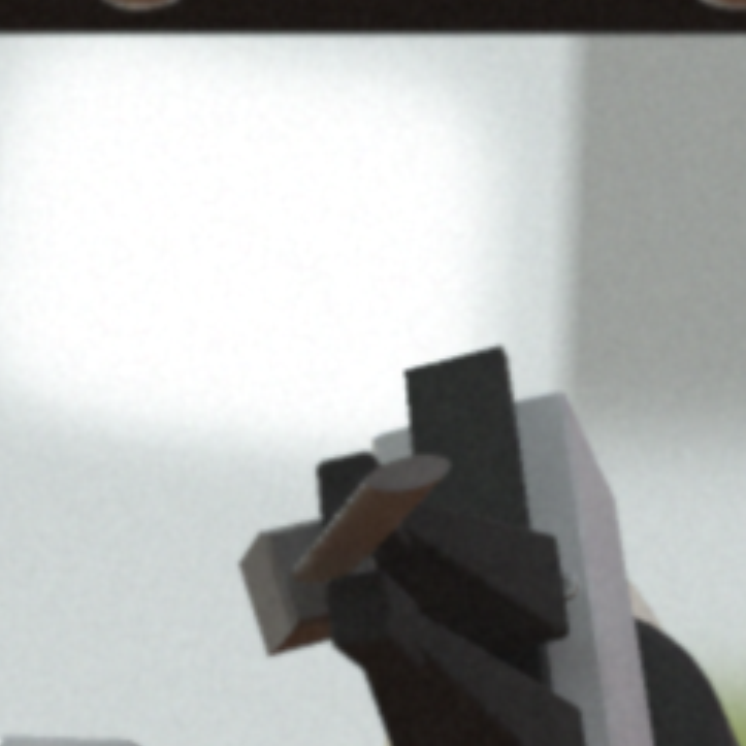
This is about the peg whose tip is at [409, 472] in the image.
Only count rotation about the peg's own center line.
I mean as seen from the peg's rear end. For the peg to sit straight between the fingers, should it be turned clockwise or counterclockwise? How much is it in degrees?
Counterclockwise, 15°
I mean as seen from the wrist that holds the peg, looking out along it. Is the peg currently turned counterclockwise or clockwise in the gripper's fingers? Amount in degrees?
Clockwise, 15°
